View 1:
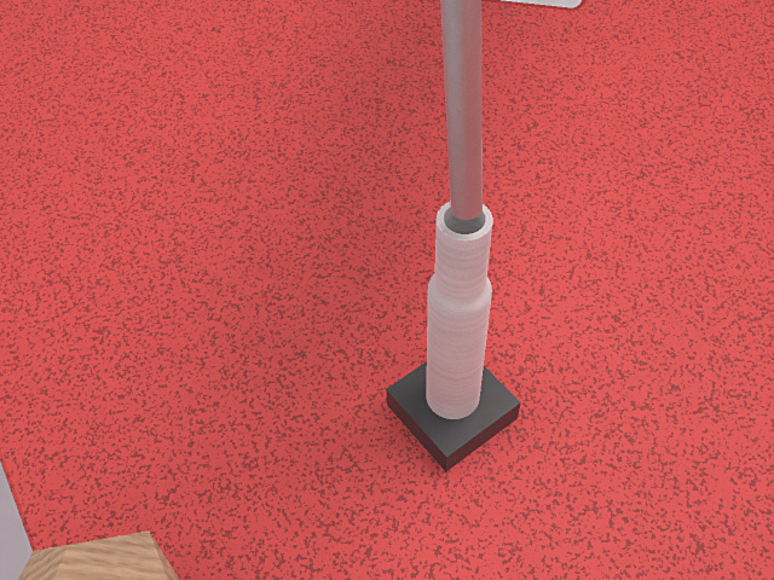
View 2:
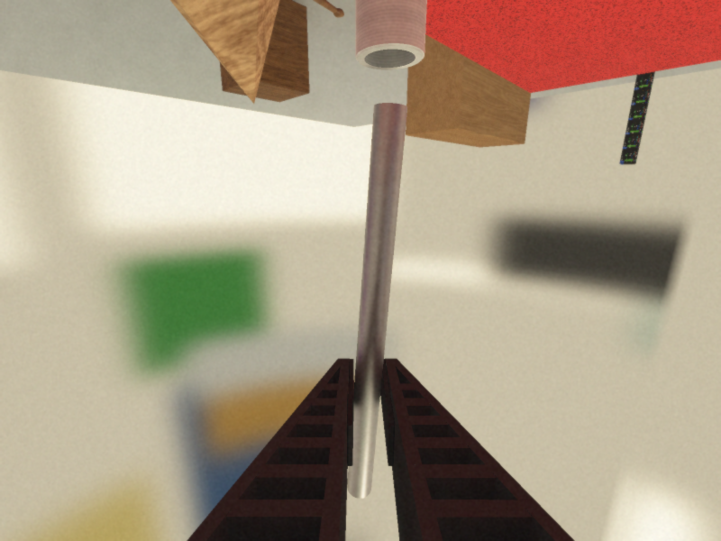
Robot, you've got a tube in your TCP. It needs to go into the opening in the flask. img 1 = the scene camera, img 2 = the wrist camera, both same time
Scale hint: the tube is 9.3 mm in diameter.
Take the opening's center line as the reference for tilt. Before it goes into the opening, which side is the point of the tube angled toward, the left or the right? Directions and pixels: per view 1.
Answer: It's angled toward the right.
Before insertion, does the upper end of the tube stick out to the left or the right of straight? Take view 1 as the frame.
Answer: left
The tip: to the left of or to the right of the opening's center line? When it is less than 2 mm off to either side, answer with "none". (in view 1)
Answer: none
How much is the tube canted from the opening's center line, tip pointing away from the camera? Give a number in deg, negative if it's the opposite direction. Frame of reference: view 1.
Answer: -0.4
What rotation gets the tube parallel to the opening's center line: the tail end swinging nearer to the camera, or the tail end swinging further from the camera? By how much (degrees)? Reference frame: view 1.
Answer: nearer, 0.4°
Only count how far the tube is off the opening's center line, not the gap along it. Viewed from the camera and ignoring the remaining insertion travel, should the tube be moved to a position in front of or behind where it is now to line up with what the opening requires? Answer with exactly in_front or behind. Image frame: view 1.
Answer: behind
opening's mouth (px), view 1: [464, 218]
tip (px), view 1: [466, 208]
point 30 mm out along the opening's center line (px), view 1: [469, 145]
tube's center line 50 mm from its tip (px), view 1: [462, 67]
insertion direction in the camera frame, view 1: [0.03, 0.60, 0.80]
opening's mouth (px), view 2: [389, 59]
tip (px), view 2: [390, 106]
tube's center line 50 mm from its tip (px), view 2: [376, 280]
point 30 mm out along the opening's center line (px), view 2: [387, 181]
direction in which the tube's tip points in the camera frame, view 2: [0.06, -0.96, -0.26]
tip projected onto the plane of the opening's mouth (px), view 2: [391, 65]
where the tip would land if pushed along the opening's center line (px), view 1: [464, 230]
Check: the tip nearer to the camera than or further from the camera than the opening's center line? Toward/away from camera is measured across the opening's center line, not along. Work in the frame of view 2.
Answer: further
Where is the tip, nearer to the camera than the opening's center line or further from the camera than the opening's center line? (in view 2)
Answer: further
